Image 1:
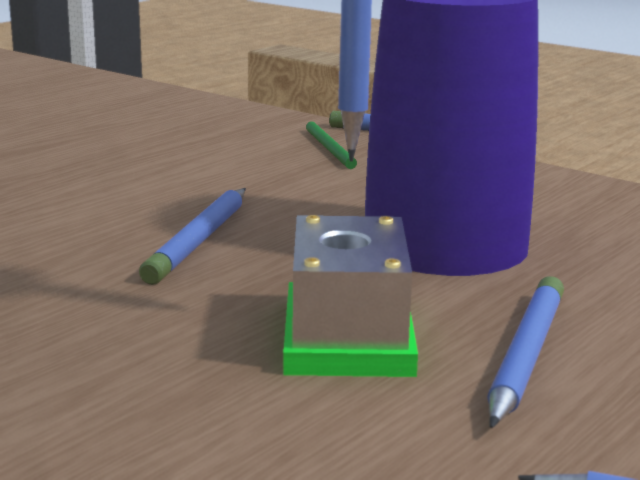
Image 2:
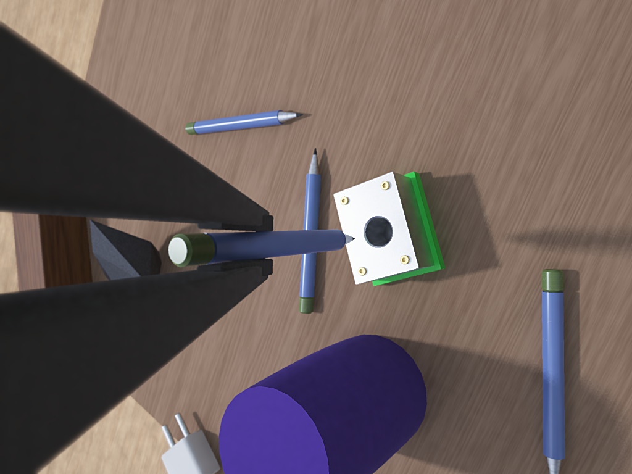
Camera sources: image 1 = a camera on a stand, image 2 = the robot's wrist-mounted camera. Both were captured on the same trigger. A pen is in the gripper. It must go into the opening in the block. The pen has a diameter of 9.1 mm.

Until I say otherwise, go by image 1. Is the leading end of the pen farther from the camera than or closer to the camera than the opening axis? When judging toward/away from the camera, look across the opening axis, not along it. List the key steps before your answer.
Image 1: leading end at (351, 161), opening at (345, 239)
Image 2: leading end at (354, 238), opening at (377, 231)
Let g be the gap along the axis, d the offset away from image 1's camera, and s the offset to the right in image 1
s ≈ 1.3 mm
In image 1 it looks 24.4 mm out along the axis: 0.94 g + 0.35 d = 24.4
In image 2 it looks 3.5 mm across the axis (down is positive): 0.96 d + 0.29 s = 3.5
Solving: g = 24.7 mm, d = 3.3 mm
Answer: farther
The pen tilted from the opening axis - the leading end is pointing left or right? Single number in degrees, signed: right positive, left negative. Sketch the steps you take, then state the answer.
Leading end at (351, 161)
30 mm back along its center line: (354, 64)
If it were straight, that would be at (353, 65)
The difference has a component of 0.8 px right
At about 3.32 px/mm, that's 0.8 / 3.32 = 0.2 mm
Its rear end leans asin(0.2 / 30) = 0° that way
Answer: 0
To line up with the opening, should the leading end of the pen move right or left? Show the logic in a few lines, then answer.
Leading end at (351, 161), opening at (345, 239)
Gap along the axis ≈ 24.9 mm
Pushed straight in, it lands at (349, 236)
Its miss has a component of 4.2 px right
Scale that way ≈ 3.16 px/mm
Offset = 4.2 / 3.16 = 1.3 mm
Answer: left
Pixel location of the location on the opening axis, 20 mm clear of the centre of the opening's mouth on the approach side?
(346, 179)
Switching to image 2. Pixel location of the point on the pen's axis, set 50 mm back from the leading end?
(291, 242)
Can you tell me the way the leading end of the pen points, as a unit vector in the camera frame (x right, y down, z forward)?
[0.53, -0.03, 0.85]
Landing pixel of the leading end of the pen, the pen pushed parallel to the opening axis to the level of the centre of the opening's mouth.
(377, 238)
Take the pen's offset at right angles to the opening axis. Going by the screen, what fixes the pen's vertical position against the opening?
Bring it higher
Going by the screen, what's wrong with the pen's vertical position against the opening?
It's low
